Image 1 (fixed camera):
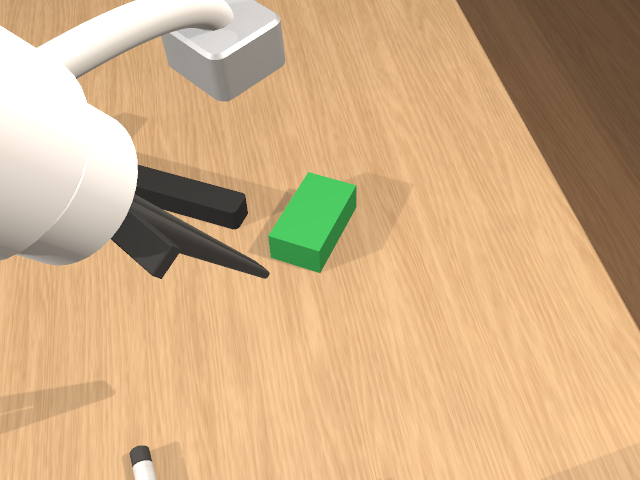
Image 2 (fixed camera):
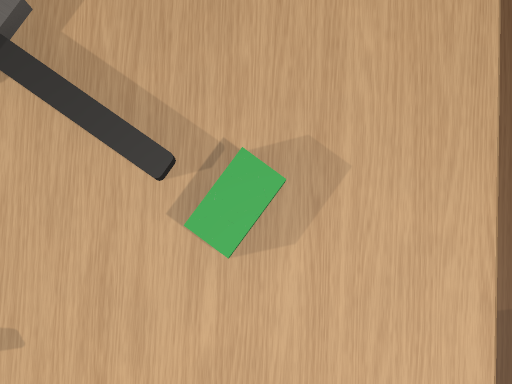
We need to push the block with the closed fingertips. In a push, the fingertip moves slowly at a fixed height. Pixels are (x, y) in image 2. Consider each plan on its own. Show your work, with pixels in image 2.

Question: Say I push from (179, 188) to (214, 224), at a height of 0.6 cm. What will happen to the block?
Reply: Center of mass: (235, 203)
Looking along the push, its line passes 2.1 cm right of the center of mass.
Pushing on the right turns it counterclockwise.
Answer: It slides, and turns counterclockwise by about 25° (seen from above).

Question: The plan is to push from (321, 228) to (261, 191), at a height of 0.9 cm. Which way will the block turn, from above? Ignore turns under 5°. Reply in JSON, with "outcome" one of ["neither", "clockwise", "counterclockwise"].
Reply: Center of mass: (235, 203)
Looking along the push, its line passes 1.7 cm right of the center of mass.
Pushing on the right turns it counterclockwise.
Answer: {"outcome": "counterclockwise"}

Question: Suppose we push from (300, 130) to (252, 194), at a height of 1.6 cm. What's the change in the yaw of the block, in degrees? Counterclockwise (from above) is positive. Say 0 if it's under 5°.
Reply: Center of mass: (235, 203)
Looking along the push, its line passes 0.7 cm left of the center of mass.
Pushing on the left turns it clockwise.
Answer: -15

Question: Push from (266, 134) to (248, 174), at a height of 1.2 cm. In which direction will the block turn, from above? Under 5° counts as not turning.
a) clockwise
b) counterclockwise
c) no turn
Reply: Center of mass: (235, 203)
The line of the push goes through the center of mass.
That leaves almost no lever to turn it.
Answer: c
